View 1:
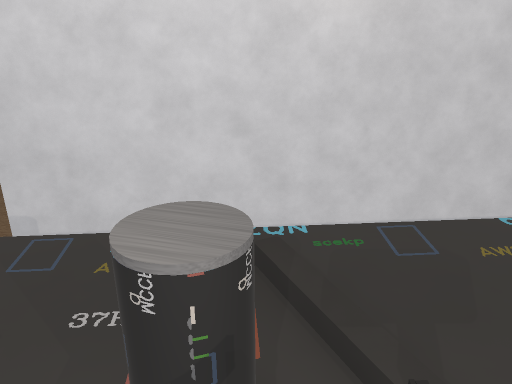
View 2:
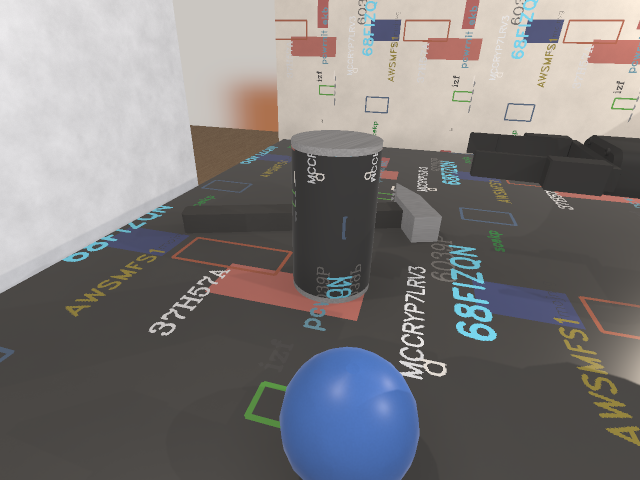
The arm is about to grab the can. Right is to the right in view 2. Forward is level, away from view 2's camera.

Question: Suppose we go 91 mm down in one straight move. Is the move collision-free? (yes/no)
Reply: no
